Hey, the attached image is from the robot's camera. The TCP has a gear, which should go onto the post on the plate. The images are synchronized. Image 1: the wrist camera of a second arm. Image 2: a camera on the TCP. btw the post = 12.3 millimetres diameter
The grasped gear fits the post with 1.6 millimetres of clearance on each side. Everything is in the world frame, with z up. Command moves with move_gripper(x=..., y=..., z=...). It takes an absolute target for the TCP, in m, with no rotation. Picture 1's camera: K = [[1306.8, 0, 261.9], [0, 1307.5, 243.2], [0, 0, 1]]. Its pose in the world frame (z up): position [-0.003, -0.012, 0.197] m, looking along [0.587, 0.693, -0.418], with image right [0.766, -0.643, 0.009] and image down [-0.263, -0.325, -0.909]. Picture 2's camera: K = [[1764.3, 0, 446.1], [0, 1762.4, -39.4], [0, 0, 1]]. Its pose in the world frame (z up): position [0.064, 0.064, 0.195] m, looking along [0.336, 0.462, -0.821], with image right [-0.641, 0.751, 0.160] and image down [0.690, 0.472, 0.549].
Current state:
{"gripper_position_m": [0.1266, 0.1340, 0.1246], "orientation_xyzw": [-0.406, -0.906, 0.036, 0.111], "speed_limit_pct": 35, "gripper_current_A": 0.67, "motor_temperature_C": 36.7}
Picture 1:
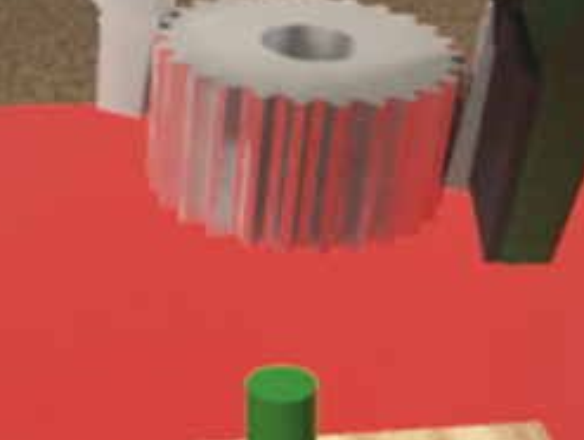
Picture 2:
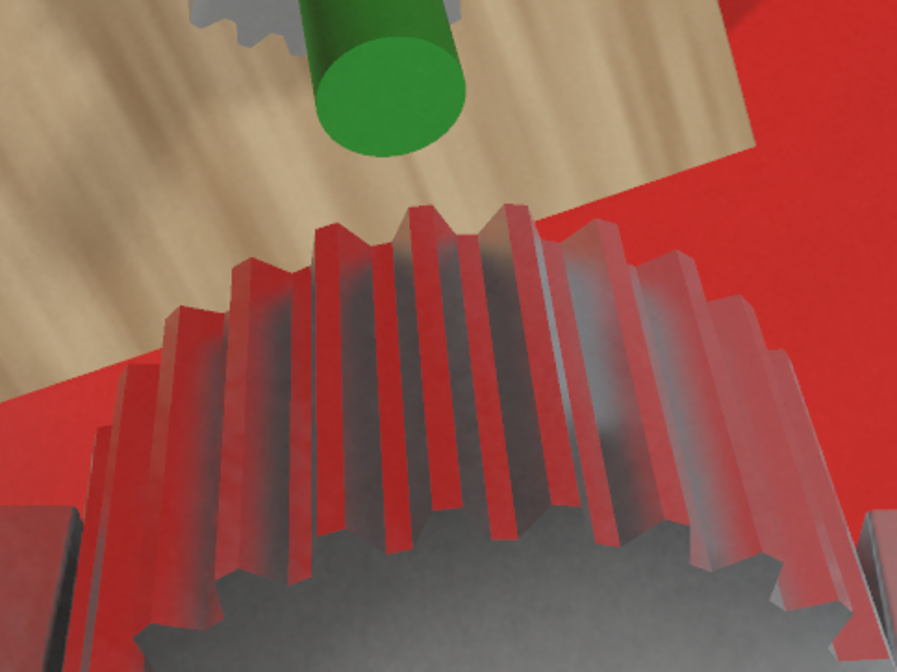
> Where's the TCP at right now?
[0.1266, 0.1340, 0.1246]

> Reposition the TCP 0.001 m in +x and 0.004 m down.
move_gripper(x=0.1276, y=0.1340, z=0.1206)

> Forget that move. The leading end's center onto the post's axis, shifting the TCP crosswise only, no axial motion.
move_gripper(x=0.1211, y=0.1300, z=0.1246)
